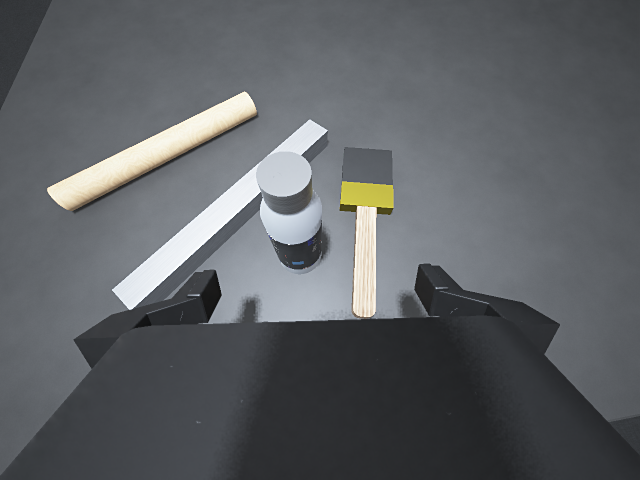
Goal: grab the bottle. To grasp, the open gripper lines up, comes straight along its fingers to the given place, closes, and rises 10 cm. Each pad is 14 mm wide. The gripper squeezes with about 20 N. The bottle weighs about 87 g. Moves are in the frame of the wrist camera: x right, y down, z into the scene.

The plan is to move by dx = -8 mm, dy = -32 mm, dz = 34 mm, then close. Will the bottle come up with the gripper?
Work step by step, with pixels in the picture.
Open fingertips: (226, 225) and (383, 221)
Their height above the table: 73 mm
Way in: clear.
The fingers overlap it by 19 mm from their tips.
Width at the pads: 39 mm
Once gripped, the pads press on it about 10° from head-on.
Weight: about 87 g
Center of mass: (295, 228)
The pads can hold that.
Answer: Yes.
